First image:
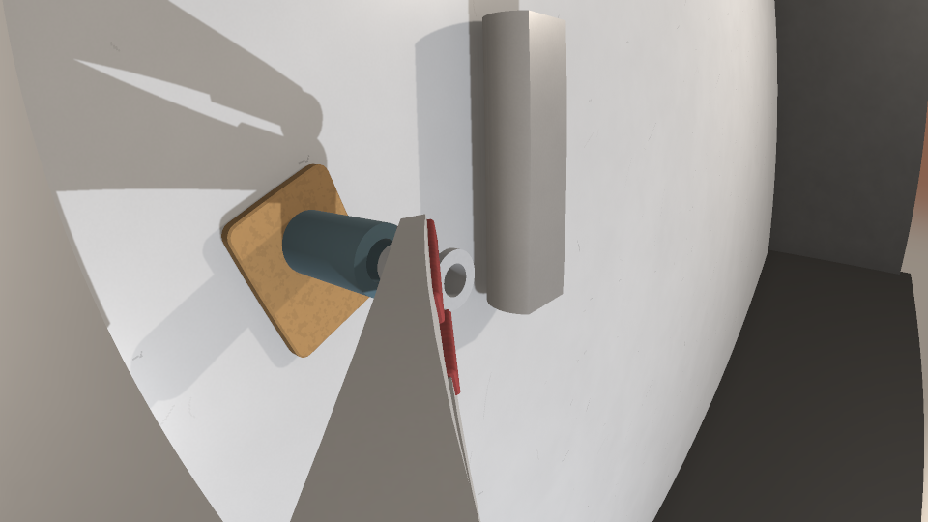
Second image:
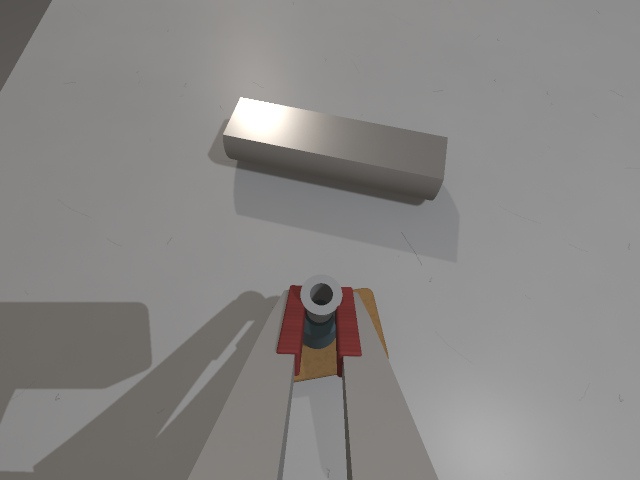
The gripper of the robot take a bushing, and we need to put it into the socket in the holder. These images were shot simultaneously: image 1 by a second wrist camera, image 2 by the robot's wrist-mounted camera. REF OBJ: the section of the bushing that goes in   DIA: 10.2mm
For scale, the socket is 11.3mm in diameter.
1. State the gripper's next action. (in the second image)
It's lined up and straight, so push it straight in.

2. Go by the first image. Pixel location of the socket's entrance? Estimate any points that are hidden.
[383, 261]

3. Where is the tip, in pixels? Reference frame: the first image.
[393, 264]

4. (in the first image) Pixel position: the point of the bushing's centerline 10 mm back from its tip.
[422, 272]

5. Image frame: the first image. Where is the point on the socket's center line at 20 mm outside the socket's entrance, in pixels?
[444, 276]

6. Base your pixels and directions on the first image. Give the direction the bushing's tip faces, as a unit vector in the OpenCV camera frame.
[-0.78, -0.17, 0.61]

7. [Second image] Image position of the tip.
[320, 309]

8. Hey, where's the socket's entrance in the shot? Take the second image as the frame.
[318, 311]

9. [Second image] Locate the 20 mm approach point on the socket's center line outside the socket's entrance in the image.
[319, 297]

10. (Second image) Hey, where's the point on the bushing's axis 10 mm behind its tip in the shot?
[320, 302]

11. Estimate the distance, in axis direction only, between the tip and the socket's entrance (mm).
3.1

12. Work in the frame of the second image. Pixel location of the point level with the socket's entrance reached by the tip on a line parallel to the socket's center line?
[319, 311]

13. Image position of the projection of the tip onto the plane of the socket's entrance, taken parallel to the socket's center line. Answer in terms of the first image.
[384, 262]
